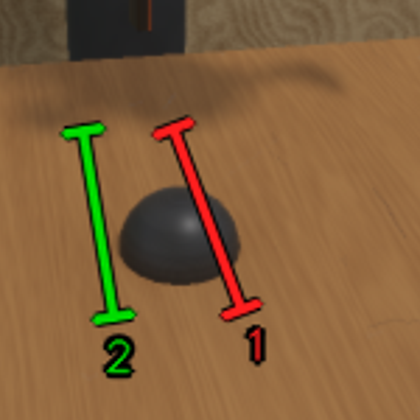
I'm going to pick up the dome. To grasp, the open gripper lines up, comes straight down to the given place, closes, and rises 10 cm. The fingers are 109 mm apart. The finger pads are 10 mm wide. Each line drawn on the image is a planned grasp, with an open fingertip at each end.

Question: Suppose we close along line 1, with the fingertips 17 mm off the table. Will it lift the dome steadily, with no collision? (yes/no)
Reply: no
